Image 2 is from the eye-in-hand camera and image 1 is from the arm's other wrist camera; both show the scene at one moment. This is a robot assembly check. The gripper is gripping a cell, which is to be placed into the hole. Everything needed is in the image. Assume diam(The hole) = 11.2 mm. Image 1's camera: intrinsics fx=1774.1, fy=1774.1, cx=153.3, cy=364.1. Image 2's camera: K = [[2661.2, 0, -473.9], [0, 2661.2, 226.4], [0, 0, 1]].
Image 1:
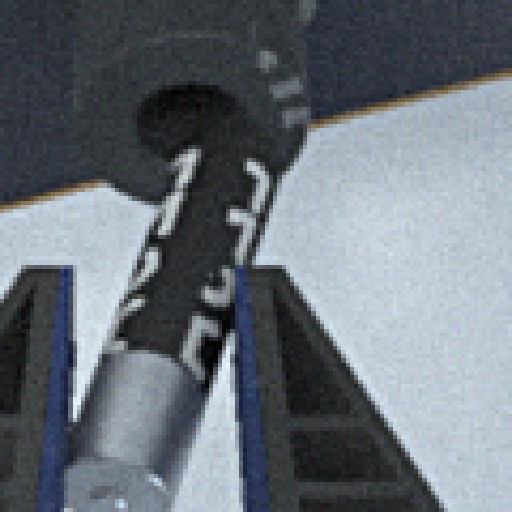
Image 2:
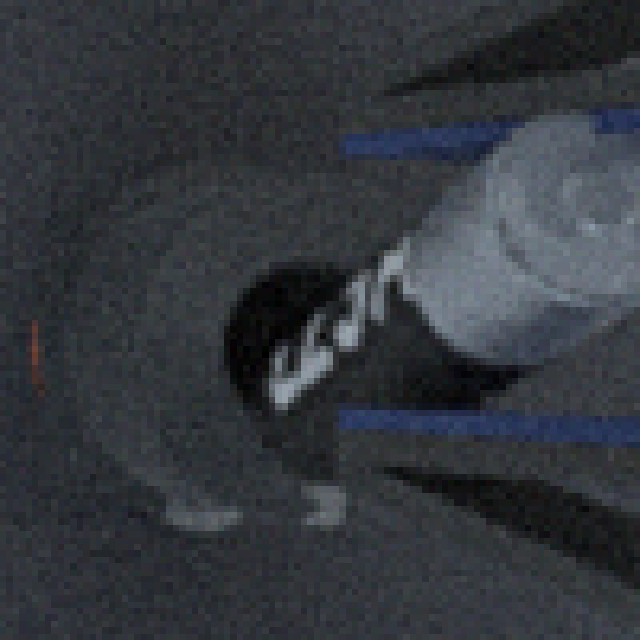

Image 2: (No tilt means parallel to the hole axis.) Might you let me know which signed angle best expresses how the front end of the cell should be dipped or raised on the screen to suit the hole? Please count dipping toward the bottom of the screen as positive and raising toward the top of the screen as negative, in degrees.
-15°

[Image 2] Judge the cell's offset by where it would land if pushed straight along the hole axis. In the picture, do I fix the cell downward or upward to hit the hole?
Fix it upward in the picture.

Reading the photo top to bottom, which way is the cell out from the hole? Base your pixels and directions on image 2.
Toward the bottom
